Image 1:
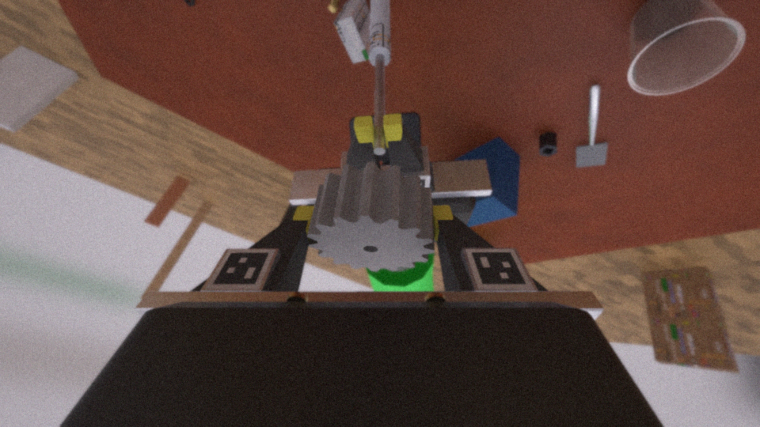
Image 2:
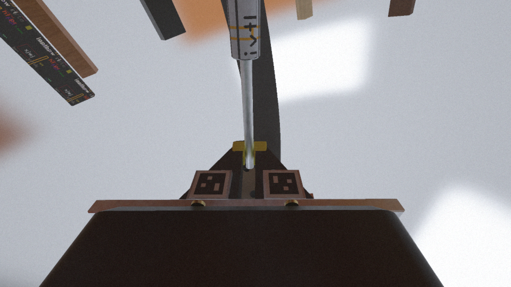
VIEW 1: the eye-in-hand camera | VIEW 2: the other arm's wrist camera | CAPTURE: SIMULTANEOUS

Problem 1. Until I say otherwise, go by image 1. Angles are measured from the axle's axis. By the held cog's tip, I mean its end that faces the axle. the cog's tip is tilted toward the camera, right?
no

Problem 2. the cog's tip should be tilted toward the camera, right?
yes

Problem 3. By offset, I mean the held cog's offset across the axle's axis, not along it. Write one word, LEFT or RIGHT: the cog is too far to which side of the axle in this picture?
LEFT

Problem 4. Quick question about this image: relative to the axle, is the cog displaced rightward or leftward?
It's displaced leftward.

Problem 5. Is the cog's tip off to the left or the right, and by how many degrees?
The right, 4°

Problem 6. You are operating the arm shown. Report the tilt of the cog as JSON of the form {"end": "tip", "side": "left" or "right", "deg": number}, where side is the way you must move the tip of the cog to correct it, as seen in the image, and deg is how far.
{"end": "tip", "side": "left", "deg": 4}

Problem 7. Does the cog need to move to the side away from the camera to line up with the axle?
No

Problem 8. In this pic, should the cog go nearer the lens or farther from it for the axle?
Nearer
